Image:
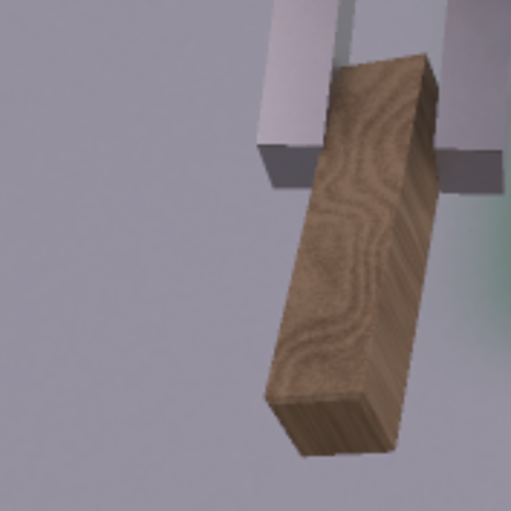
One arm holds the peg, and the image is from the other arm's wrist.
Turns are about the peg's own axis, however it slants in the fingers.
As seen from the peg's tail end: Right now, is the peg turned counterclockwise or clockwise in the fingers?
clockwise
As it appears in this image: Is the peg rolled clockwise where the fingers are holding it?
no
